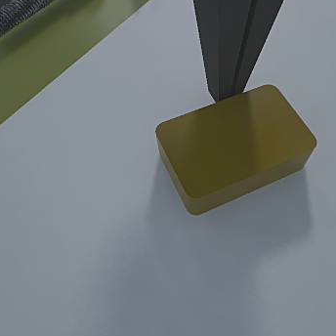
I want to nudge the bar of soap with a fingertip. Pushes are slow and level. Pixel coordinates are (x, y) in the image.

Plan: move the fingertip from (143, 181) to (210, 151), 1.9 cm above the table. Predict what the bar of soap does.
It slides along with almost no turn.
